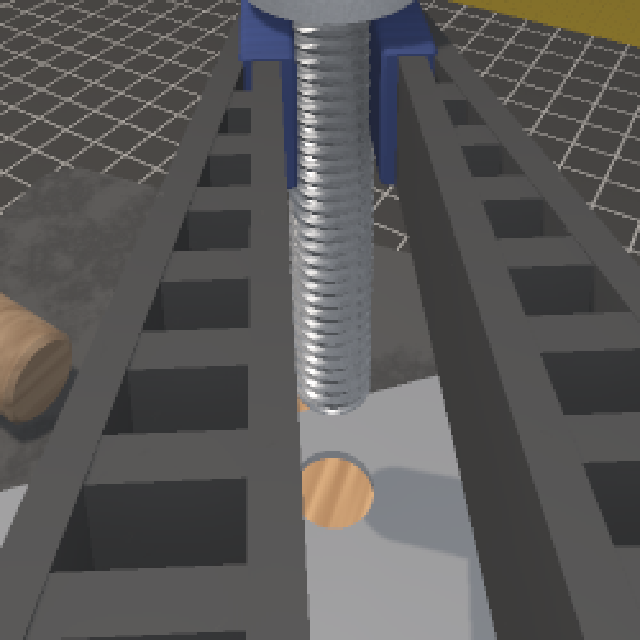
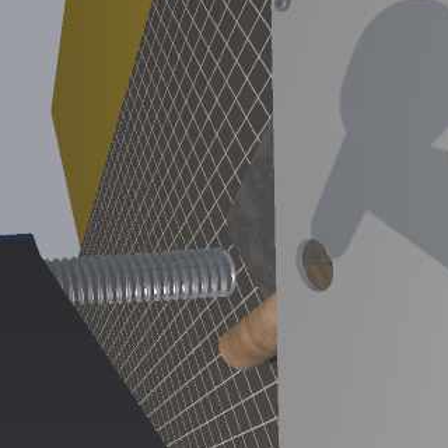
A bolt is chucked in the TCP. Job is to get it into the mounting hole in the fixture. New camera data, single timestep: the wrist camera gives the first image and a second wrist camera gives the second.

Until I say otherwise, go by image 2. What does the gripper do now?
It's lined up and straight, so slide it straight in.
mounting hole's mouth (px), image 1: (333, 487)
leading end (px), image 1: (331, 383)
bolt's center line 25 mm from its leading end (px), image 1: (331, 247)
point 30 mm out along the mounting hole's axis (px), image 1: (331, 339)
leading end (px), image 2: (224, 271)
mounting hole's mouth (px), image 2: (313, 264)
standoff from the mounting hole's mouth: 21.7 mm
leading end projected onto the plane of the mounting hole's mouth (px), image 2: (314, 265)
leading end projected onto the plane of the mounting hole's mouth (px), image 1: (332, 489)
